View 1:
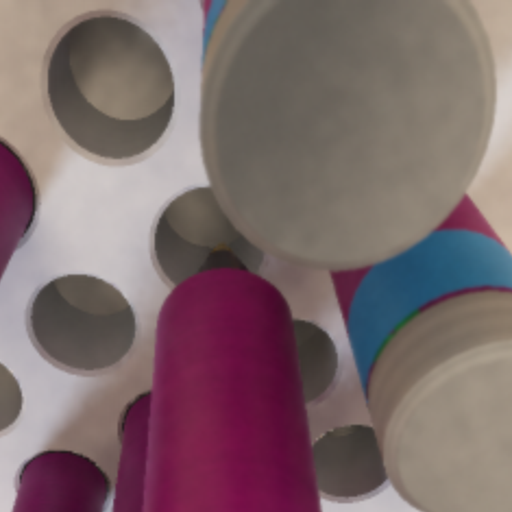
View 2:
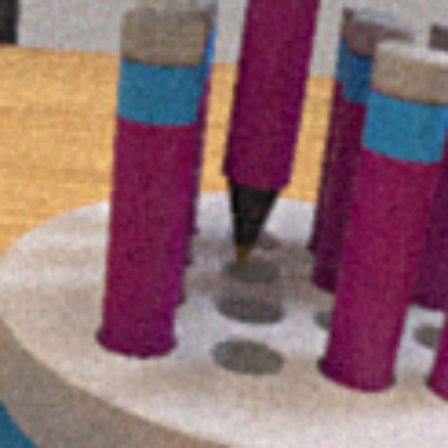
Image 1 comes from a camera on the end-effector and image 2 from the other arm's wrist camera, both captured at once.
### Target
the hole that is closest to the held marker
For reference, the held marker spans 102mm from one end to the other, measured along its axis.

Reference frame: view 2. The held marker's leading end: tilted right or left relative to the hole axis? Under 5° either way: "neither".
neither
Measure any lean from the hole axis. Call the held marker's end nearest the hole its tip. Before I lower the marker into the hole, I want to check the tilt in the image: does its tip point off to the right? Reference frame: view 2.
No
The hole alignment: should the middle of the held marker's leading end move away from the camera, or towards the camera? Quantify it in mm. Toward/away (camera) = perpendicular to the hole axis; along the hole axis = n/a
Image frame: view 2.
3.4 mm away
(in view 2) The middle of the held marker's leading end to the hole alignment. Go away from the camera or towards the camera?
Away
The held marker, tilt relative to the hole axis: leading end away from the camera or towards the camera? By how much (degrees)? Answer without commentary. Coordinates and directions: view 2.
5° towards
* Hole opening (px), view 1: (210, 246)
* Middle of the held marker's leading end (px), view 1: (221, 248)
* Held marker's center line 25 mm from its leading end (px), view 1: (225, 341)
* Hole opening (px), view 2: (249, 307)
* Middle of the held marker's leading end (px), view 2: (240, 264)
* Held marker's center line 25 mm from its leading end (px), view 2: (256, 171)
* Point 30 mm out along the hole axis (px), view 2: (264, 202)
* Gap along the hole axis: 13.3 mm
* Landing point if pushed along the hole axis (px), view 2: (233, 310)
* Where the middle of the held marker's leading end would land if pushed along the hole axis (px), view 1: (220, 216)
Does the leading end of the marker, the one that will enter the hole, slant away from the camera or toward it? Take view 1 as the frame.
toward
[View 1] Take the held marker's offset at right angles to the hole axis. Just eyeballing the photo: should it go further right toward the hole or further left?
It should go further left.
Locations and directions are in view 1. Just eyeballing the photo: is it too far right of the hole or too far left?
It's too far right.
